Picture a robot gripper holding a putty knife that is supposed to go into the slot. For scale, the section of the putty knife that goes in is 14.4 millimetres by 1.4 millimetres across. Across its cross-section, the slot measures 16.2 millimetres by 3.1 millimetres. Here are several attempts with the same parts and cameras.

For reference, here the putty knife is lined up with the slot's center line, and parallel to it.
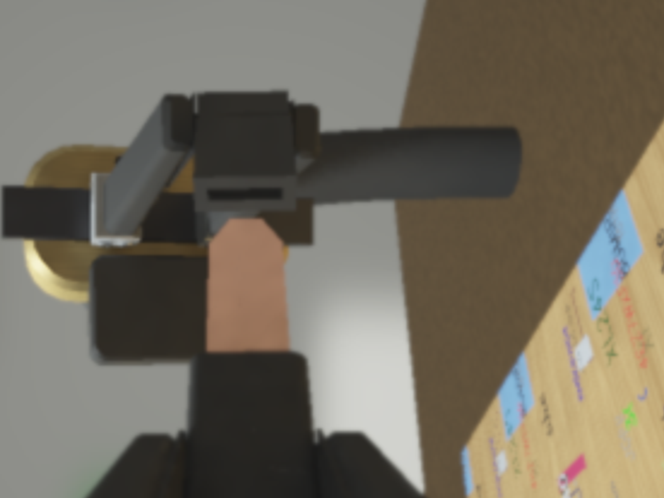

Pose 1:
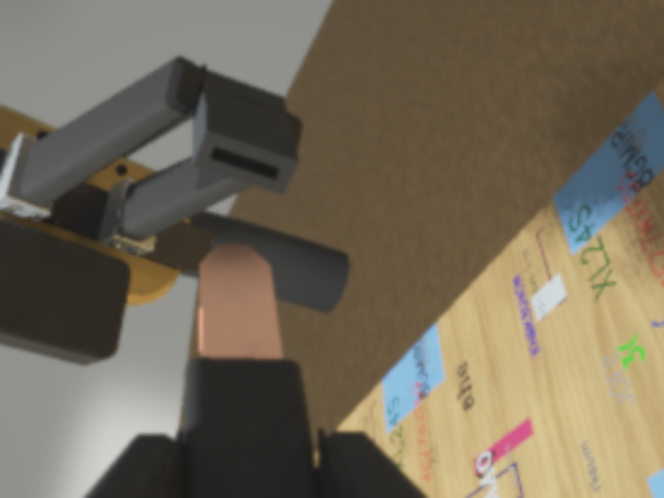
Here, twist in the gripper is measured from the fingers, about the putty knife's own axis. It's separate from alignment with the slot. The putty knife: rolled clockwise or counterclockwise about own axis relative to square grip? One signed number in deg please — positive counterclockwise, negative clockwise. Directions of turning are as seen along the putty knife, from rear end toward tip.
-5

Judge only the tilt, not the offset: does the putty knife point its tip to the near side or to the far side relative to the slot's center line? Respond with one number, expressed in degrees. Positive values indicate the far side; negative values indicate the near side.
0
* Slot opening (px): (246,163)

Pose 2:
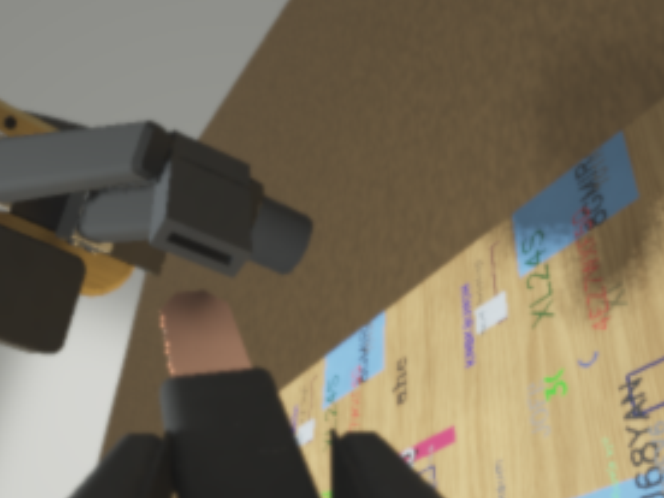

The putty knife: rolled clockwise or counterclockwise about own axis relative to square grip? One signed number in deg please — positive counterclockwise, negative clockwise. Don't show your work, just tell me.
0

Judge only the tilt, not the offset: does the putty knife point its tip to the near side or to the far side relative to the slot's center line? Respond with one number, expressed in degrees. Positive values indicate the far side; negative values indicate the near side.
18
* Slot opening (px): (200,249)

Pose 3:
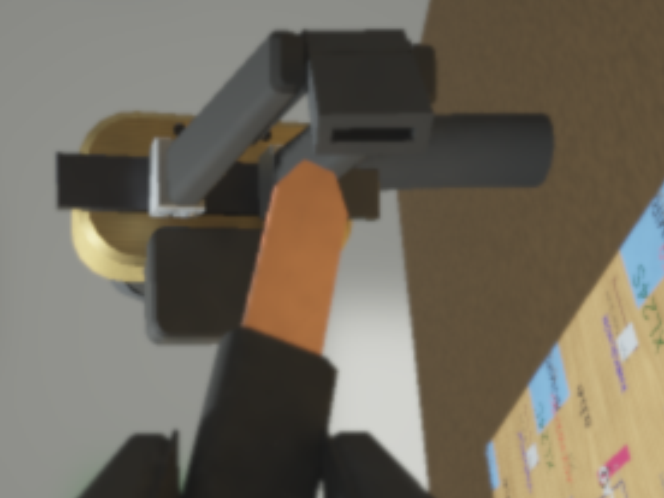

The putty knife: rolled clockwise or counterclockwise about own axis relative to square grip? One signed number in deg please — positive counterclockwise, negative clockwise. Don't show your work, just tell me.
-23

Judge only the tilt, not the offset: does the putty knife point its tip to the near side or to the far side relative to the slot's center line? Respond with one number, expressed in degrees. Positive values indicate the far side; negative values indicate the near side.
-12
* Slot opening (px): (373,134)

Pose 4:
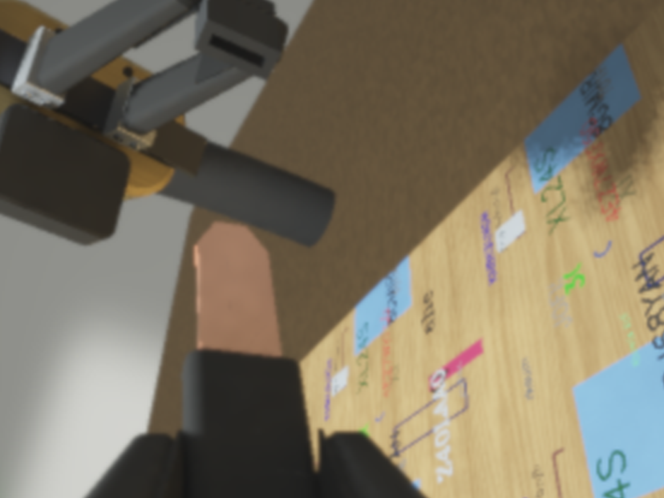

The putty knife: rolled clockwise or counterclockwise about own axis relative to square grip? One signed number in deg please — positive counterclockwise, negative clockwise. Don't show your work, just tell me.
-14

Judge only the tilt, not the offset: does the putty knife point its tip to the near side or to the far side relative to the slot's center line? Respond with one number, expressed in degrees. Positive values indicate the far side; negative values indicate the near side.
-1
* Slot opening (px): (237,51)

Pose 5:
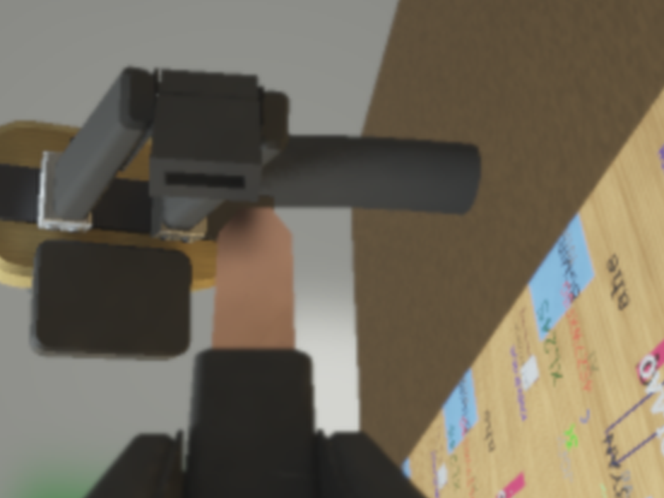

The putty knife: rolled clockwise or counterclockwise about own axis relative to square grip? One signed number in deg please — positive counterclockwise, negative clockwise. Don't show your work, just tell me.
0

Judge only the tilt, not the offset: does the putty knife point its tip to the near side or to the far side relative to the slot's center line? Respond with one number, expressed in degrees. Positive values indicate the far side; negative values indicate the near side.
-3
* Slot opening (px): (205,180)

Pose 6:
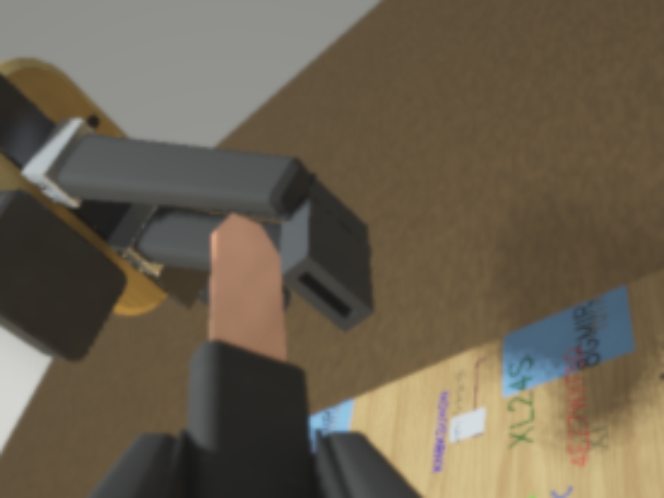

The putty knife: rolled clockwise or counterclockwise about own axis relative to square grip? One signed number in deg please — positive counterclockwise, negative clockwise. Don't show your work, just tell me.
-28

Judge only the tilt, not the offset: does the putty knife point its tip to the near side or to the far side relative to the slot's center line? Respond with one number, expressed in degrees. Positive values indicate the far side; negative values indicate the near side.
-5
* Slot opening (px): (326,295)

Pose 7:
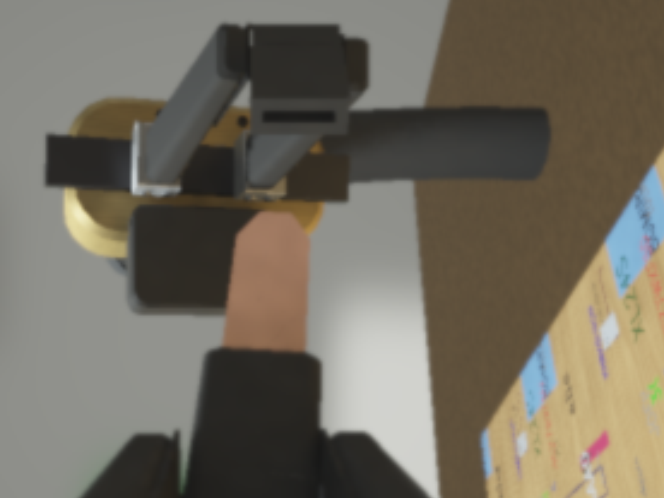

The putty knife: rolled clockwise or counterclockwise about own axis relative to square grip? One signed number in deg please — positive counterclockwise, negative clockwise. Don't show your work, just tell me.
0

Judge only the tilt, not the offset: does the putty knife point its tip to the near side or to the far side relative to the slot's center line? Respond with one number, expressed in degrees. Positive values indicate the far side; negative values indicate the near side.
-1
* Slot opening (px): (299,116)
